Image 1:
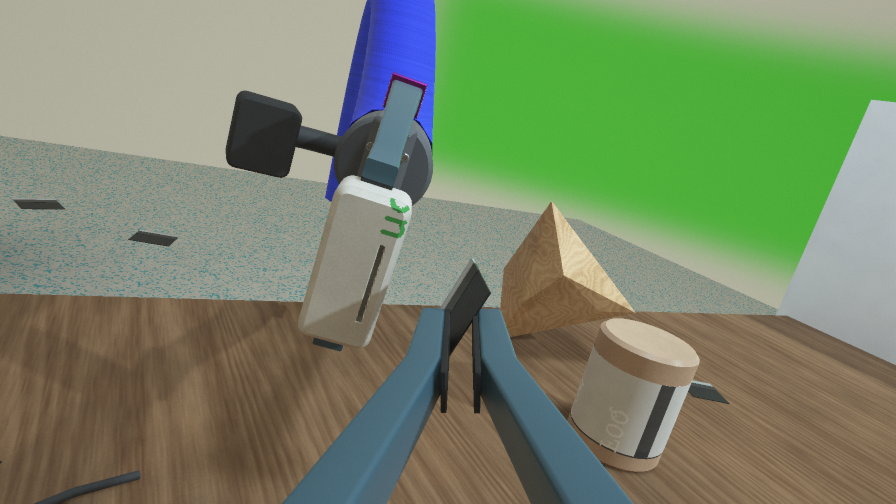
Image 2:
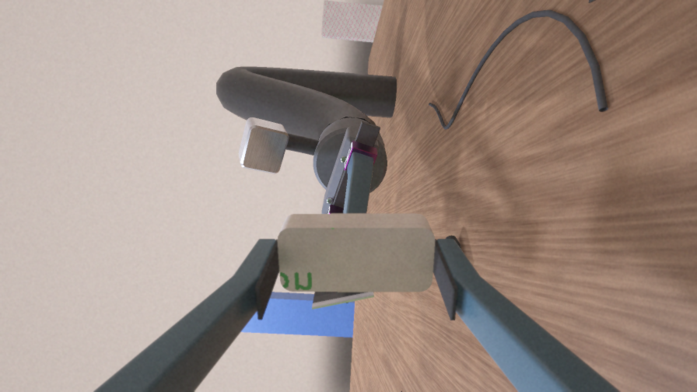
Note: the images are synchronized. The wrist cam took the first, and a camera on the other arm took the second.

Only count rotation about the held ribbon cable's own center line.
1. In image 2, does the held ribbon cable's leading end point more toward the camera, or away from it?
Toward
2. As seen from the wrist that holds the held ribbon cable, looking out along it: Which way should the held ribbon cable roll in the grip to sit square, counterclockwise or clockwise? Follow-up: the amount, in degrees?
Counterclockwise, 31°
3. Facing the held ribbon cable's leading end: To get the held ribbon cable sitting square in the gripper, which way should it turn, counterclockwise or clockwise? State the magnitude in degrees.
Clockwise, 31°
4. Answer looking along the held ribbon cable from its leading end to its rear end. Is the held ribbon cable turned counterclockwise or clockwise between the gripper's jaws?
Counterclockwise
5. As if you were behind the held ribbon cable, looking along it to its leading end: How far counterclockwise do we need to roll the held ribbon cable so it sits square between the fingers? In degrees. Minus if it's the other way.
31
